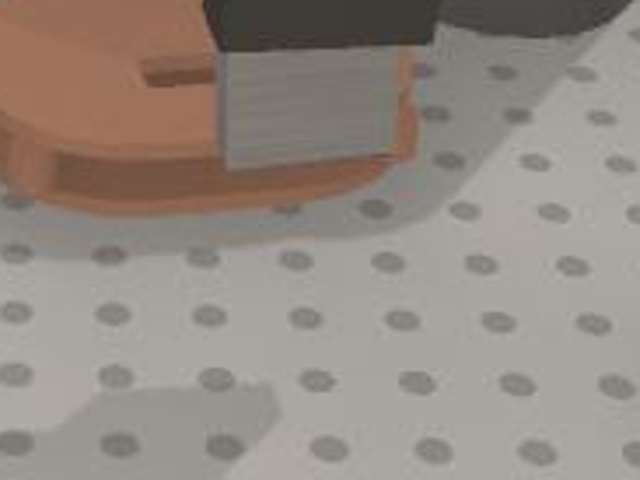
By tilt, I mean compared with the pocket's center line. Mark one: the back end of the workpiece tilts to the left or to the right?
left

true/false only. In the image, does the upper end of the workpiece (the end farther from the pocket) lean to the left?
true

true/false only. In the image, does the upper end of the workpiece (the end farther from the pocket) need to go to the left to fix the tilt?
false

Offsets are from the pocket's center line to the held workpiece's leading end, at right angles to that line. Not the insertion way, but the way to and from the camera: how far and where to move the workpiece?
29.8 mm farther from the camera

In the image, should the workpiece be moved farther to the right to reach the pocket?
No

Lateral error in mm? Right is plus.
9.7 mm
